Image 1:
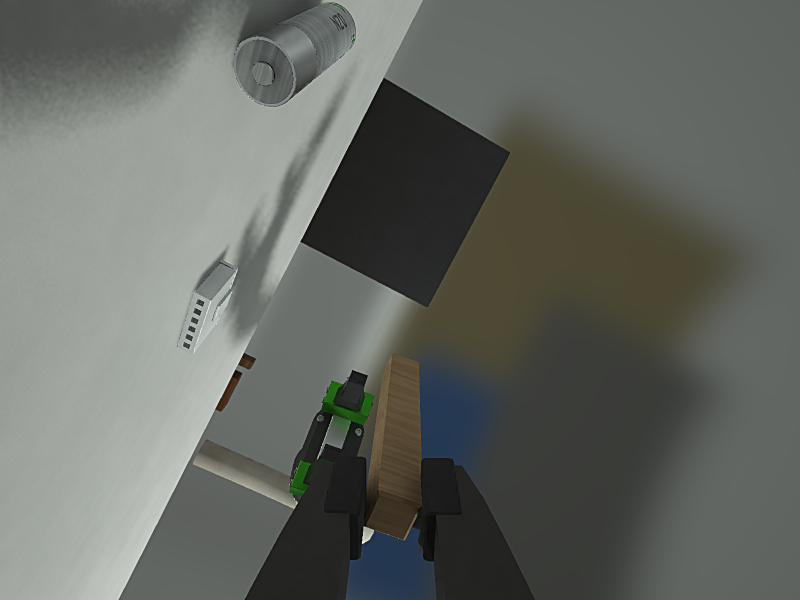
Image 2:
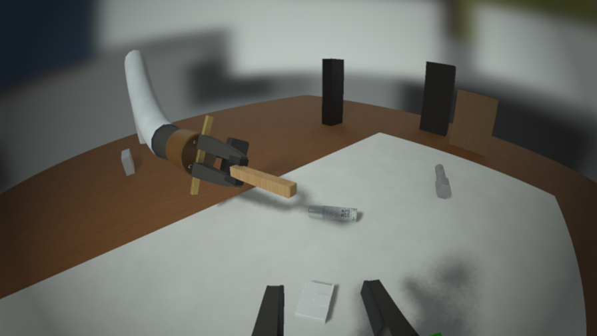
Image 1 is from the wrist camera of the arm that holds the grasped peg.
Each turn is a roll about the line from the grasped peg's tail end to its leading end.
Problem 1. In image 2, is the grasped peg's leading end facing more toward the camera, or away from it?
toward
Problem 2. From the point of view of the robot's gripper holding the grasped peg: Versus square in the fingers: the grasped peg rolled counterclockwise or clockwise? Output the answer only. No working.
clockwise
